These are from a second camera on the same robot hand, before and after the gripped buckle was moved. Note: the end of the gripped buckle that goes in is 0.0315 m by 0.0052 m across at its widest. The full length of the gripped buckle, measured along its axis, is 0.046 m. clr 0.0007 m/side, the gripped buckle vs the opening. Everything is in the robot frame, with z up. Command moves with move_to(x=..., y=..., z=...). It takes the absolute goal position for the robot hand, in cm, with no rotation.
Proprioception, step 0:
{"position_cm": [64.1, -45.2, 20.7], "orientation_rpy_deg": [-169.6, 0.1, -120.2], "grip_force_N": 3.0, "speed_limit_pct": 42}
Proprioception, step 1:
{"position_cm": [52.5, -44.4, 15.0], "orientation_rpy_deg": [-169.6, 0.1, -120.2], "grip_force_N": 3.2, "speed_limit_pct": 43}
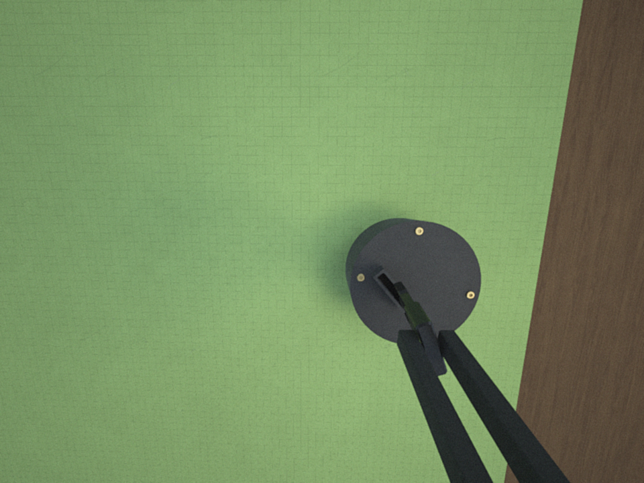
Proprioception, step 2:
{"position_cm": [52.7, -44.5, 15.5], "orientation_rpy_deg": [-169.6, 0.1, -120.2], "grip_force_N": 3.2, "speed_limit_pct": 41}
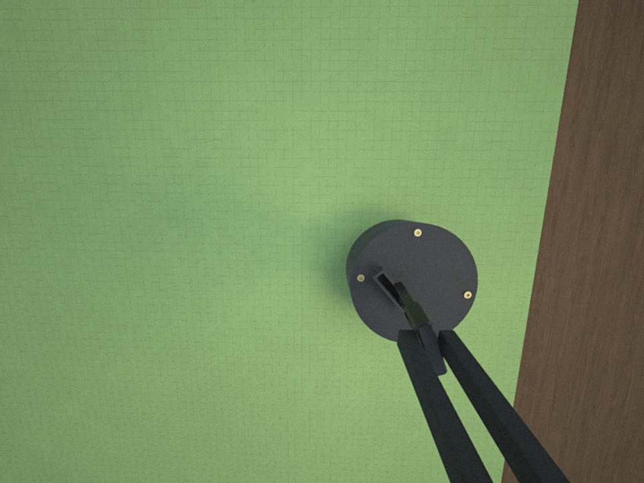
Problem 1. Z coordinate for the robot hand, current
15.5 cm
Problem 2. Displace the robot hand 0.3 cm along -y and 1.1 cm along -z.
move_to(x=52.7, y=-44.8, z=14.4)
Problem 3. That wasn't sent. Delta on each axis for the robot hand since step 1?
[0.2, -0.1, 0.5]
